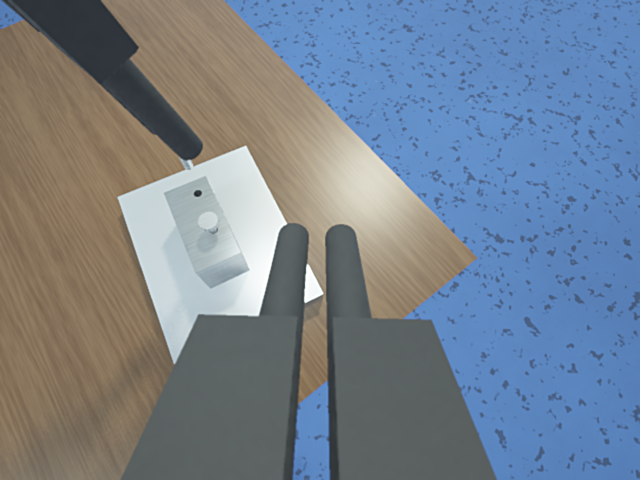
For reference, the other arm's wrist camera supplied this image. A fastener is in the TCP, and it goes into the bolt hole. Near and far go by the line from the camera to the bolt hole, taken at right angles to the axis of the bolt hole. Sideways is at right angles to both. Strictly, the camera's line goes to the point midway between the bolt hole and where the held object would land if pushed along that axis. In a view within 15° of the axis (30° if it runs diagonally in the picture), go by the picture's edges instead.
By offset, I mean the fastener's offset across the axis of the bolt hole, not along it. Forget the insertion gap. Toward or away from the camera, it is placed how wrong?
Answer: Too much toward the camera

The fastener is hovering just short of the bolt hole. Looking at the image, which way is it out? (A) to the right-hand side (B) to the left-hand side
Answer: A

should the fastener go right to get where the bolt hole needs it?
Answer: no

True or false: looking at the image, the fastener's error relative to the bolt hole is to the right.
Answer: True
